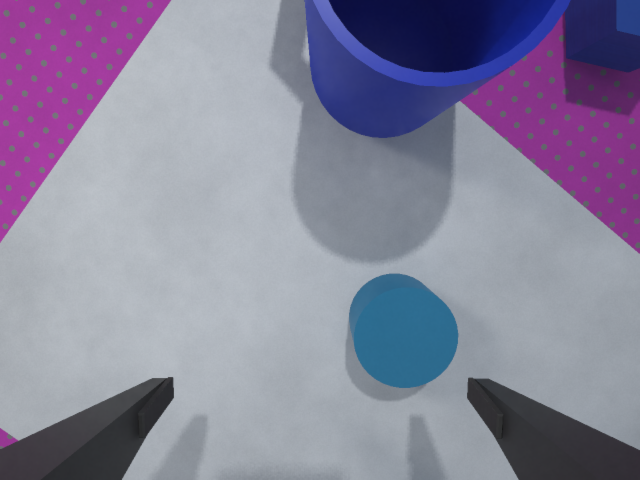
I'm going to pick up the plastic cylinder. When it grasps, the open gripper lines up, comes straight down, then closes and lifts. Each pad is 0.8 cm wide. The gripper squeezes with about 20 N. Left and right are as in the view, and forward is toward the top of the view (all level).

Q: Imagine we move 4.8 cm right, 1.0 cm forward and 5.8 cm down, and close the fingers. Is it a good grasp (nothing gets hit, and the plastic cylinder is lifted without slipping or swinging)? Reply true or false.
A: true
